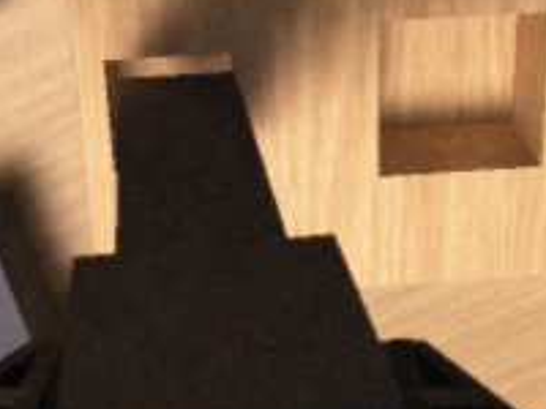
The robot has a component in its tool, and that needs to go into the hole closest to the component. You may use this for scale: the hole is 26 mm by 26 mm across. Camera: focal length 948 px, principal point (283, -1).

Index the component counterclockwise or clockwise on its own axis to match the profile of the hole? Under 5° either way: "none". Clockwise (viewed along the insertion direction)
none
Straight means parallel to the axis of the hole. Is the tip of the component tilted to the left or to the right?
The tip is tilted to the left.
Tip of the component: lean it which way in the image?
Right
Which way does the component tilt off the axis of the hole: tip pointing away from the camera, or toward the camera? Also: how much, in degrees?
Away, 4°
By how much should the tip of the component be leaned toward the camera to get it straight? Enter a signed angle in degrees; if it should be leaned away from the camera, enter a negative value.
4°
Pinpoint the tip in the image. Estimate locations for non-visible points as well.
(179, 125)
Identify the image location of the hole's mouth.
(171, 114)
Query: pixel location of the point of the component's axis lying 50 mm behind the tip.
(196, 250)
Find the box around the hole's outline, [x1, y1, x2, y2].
[102, 53, 236, 172]
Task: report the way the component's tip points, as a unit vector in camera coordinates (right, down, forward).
[-0.16, -0.26, 0.95]
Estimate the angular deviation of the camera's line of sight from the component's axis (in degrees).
23°
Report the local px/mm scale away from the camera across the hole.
4.3
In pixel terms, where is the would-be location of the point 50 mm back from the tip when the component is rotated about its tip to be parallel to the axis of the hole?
(168, 271)
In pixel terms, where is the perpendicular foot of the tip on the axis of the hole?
(169, 127)
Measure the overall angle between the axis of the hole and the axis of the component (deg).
6°
